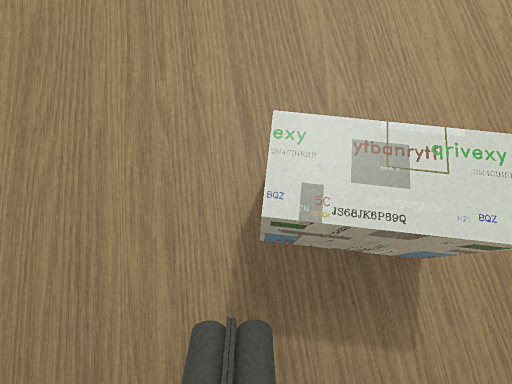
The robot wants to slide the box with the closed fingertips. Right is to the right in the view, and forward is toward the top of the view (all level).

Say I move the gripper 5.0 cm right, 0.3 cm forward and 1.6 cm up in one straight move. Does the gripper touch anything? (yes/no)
no

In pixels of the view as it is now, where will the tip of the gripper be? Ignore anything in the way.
(379, 326)

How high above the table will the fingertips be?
2.9 cm
